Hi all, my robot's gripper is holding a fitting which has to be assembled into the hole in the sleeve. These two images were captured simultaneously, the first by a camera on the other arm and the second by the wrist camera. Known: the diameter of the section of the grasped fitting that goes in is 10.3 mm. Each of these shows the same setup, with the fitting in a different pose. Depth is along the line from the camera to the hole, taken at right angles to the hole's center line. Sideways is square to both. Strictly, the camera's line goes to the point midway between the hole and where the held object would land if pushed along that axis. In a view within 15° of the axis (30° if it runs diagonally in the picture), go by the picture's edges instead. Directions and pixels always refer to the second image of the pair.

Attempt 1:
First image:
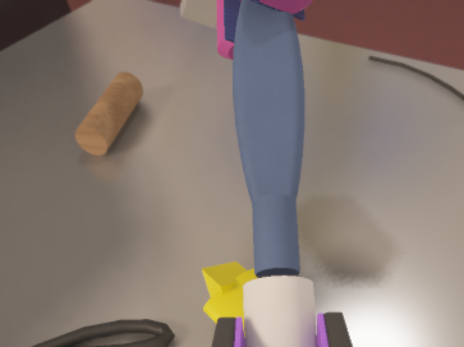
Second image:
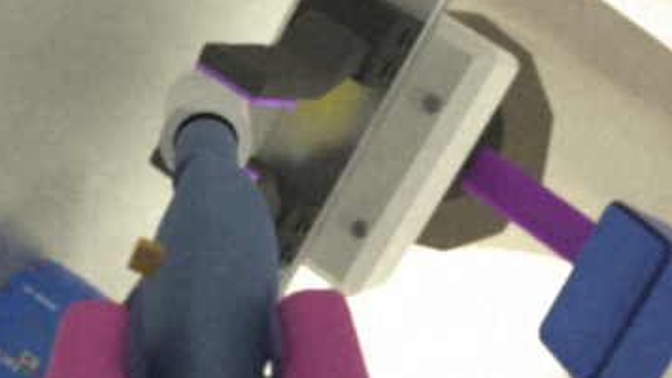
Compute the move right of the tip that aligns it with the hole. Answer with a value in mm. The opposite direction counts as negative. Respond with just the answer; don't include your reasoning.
0.0

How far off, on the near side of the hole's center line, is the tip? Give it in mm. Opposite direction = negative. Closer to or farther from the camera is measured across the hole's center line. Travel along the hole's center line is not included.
0.0

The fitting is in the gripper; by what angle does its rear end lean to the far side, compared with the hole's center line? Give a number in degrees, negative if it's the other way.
0.0
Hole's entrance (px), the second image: (205, 142)
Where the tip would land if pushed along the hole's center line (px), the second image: (205, 142)
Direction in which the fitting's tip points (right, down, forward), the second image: [-0.02, -0.55, 0.84]

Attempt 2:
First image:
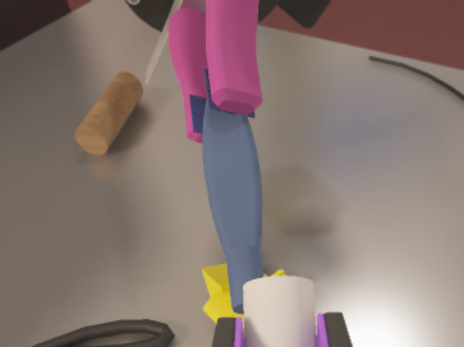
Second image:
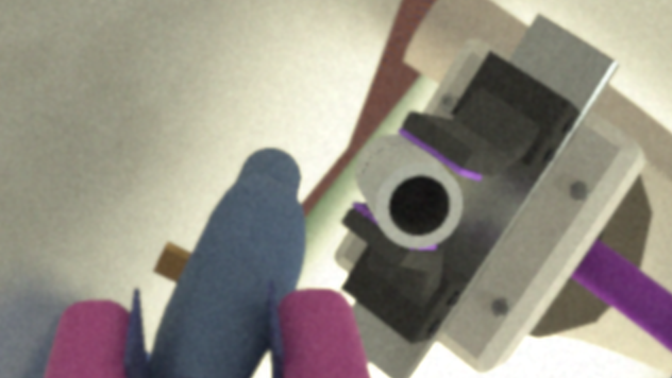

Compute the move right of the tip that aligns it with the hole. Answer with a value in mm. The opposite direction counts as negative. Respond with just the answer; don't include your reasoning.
19.9

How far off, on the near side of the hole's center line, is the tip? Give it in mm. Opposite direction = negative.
17.8
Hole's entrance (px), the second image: (419, 205)
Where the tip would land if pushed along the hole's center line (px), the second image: (271, 174)
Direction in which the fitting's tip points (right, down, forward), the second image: [0.14, -0.48, 0.87]

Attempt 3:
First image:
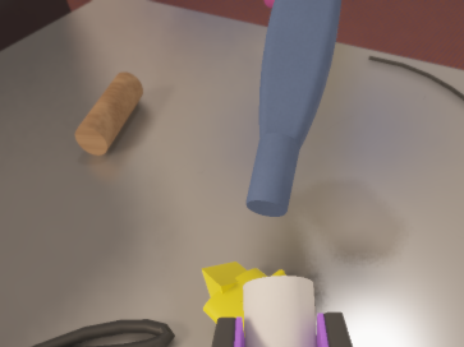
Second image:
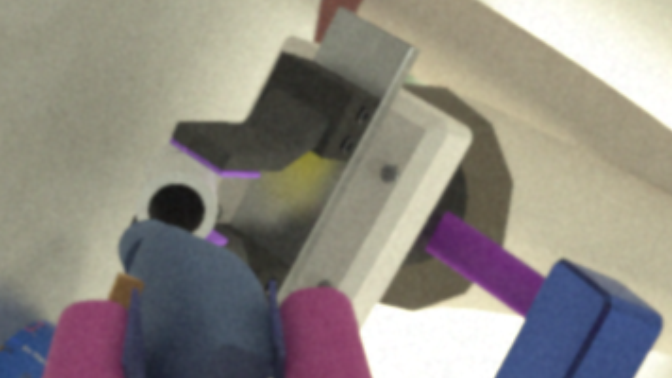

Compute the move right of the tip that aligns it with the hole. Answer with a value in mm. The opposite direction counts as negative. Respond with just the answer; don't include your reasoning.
4.3

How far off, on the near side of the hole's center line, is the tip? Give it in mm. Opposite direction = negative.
-0.8

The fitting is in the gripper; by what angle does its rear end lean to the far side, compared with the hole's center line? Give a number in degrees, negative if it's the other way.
-12.3
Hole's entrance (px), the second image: (176, 210)
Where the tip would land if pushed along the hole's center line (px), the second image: (153, 211)
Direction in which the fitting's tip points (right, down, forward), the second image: [-0.17, -0.30, 0.94]

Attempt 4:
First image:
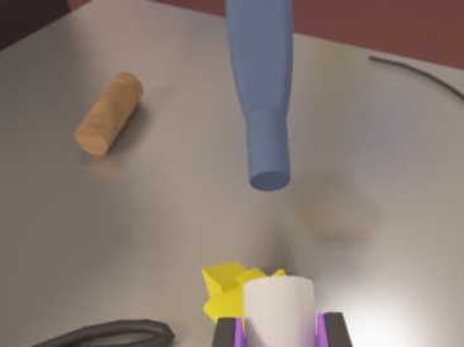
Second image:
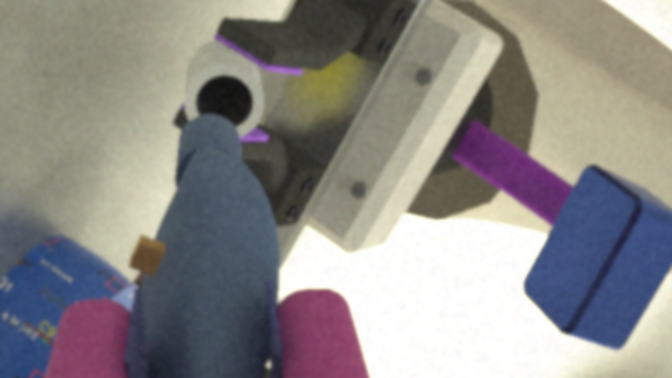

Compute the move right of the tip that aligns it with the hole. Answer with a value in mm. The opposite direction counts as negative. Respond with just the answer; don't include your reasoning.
3.0

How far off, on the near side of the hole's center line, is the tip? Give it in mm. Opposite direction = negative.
0.8

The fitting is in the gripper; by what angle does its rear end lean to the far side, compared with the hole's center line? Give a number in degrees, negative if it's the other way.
0.8
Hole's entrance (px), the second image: (224, 102)
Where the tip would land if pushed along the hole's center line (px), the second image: (208, 99)
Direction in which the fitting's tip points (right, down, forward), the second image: [-0.01, -0.56, 0.83]

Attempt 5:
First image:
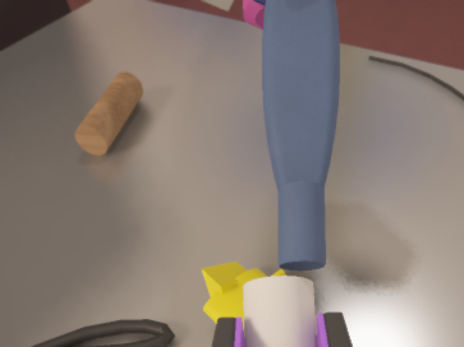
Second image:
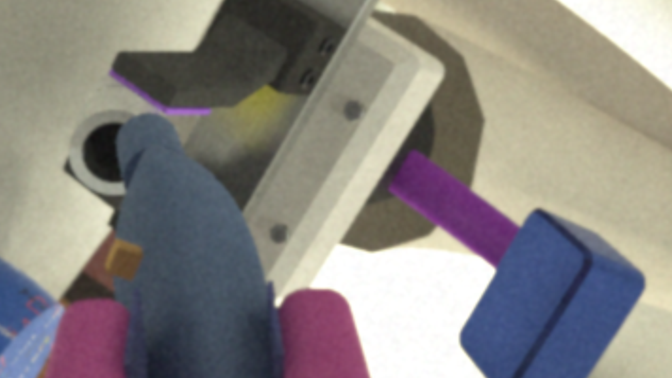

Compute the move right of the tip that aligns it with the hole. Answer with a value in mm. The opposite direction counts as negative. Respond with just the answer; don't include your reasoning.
-5.3

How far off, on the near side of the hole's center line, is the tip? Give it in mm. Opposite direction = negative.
3.8
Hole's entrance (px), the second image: (114, 153)
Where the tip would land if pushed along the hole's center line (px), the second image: (147, 135)
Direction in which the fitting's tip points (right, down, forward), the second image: [-0.16, -0.56, 0.81]

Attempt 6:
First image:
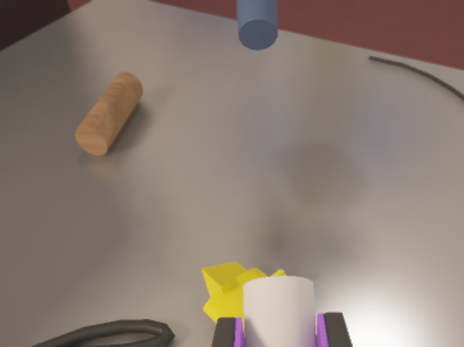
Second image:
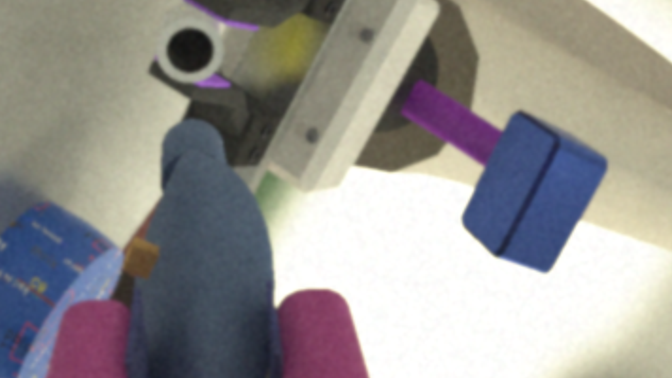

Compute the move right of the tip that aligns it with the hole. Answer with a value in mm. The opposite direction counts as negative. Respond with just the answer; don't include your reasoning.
-0.2

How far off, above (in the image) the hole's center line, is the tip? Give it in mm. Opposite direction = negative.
-2.3

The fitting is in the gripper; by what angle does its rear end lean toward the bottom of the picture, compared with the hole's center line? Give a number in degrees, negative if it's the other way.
0.0
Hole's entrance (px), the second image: (190, 50)
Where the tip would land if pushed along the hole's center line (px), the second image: (190, 59)
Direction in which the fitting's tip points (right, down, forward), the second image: [-0.05, -0.55, 0.84]
